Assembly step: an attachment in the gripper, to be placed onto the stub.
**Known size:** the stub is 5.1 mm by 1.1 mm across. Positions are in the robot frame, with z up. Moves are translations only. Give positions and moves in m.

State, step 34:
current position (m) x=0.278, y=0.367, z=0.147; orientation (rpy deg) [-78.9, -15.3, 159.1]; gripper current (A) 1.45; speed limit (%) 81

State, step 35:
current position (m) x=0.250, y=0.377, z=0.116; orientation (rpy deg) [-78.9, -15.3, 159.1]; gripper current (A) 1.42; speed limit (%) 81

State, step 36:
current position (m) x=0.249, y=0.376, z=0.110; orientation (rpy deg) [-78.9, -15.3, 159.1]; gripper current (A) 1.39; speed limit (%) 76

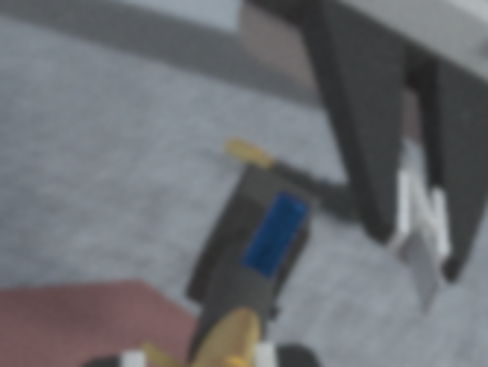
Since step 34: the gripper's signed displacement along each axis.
x=-0.029, y=0.009, z=-0.037
